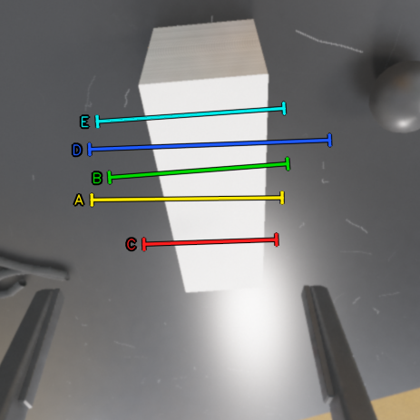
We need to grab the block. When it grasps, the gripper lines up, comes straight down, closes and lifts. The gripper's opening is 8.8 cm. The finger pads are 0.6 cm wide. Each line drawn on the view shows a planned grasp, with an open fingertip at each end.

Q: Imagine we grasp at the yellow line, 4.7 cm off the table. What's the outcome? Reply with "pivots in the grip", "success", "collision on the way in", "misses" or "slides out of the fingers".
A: success
